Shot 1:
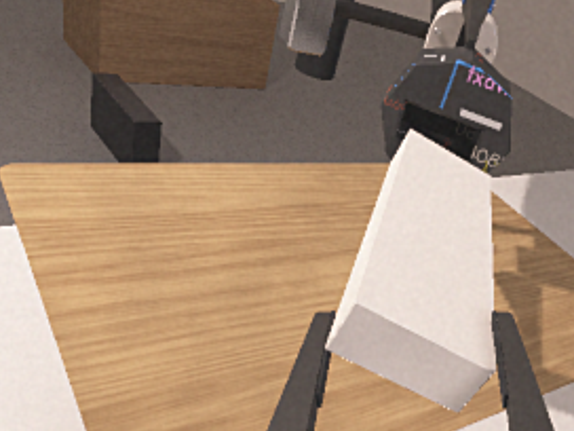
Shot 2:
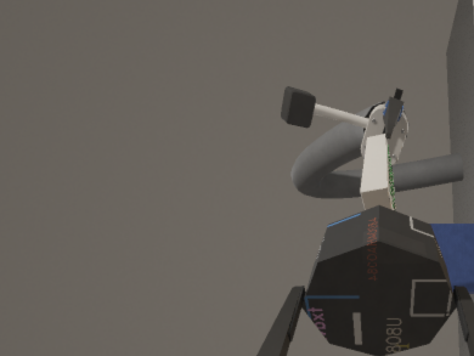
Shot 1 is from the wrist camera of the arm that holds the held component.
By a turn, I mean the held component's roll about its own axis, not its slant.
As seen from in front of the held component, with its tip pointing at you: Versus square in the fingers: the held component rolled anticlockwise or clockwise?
Anticlockwise

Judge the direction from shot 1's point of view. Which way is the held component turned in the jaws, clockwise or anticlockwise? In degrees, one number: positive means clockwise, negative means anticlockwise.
30
